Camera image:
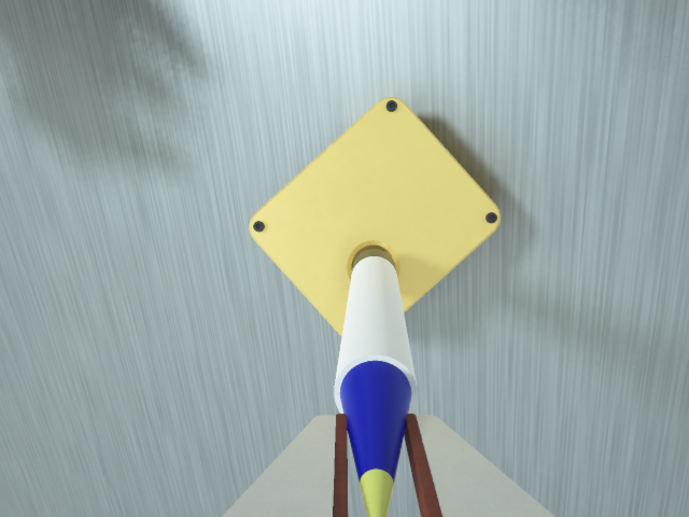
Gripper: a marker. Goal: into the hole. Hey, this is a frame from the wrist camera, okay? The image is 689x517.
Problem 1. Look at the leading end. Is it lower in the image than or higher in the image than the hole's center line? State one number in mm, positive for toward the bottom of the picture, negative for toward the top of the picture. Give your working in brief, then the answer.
Leading end at x=374, y=269, hole at x=373, y=266
Gap along the axis ≈ 10.9 mm
Pushed straight in, it lands at x=372, y=268
Its miss has a component of 1.1 px toward the bottom of the picture
Scale that way ≈ 2.37 px/mm
Offset = 1.1 / 2.37 = 0.5 mm
Answer: 0.5

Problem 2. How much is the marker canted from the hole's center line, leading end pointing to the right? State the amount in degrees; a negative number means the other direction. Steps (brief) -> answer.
Leading end at x=374, y=269
50 mm back along its center line: x=374, y=308
If it were straight, that would be at x=383, y=276
The difference has a component of 8.1 px to the left
At about 3.26 px/mm, that's 8.1 / 3.26 = 2.5 mm
Its tail end leans asin(2.5 / 50) = 3° that way, so its leading end points to the right
Answer: 3

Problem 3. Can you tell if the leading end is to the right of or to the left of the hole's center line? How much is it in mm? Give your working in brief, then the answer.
Leading end at x=374, y=269, hole at x=373, y=266
Gap along the axis ≈ 10.9 mm
Pushed straight in, it lands at x=372, y=268
Its miss has a component of 0.7 px to the left
Scale that way ≈ 2.37 px/mm
Offset = 0.7 / 2.37 = 0.3 mm
Answer: Left, 0.3 mm

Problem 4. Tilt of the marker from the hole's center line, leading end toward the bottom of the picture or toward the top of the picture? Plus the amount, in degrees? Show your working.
Leading end at x=374, y=269
50 mm back along its center line: x=374, y=308
If it were straight, that would be at x=383, y=276
The difference has a component of 32.1 px toward the bottom of the picture
At about 3.25 px/mm, that's 32.1 / 3.25 = 9.9 mm
Its tail end leans asin(9.9 / 50) = 11° that way, so its leading end points toward the top of the picture
Answer: Up, 11°

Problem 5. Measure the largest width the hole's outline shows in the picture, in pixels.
44 px

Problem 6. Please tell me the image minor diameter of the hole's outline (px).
44 px

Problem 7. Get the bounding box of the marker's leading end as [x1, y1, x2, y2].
[355, 250, 393, 287]

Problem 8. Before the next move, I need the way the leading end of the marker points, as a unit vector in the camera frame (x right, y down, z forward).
[0.05, -0.22, 0.97]
